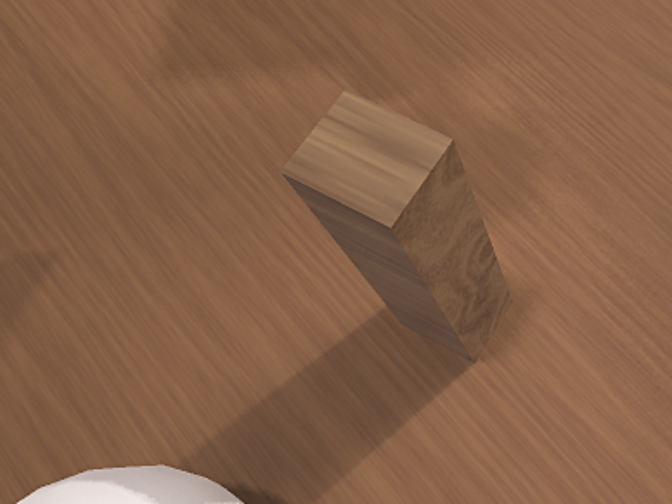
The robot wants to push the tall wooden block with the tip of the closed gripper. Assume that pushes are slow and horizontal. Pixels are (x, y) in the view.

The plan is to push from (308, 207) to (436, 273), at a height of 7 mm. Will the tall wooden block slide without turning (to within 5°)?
No
